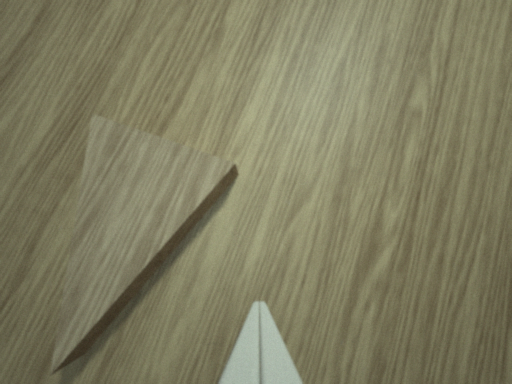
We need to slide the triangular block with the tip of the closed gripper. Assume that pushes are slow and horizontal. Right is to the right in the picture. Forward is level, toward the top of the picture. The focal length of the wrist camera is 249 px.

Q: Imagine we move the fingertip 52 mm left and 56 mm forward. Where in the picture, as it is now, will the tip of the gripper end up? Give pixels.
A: (150, 177)

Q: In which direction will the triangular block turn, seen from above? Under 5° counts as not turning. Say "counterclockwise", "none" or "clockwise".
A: counterclockwise

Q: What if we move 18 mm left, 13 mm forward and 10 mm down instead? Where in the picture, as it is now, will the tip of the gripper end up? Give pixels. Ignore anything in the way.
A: (220, 269)

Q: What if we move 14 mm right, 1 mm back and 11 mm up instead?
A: (295, 313)

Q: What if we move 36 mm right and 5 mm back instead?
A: (344, 318)

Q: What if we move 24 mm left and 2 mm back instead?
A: (203, 308)
